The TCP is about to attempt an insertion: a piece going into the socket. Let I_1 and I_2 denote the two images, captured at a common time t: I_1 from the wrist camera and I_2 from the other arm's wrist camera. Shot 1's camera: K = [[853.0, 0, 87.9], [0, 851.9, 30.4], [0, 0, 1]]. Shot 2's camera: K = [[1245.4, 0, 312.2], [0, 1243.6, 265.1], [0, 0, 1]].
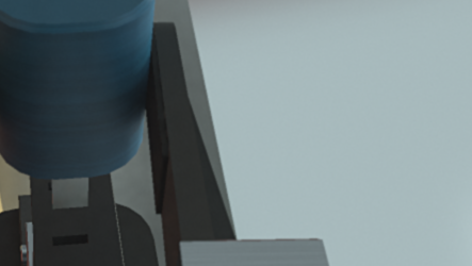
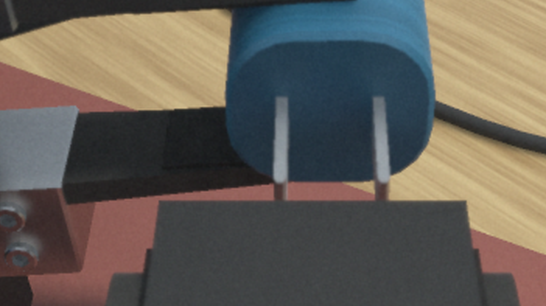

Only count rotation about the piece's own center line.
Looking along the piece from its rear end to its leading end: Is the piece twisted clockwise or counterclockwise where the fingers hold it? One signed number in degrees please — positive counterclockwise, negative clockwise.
4.2
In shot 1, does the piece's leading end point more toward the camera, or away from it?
Away
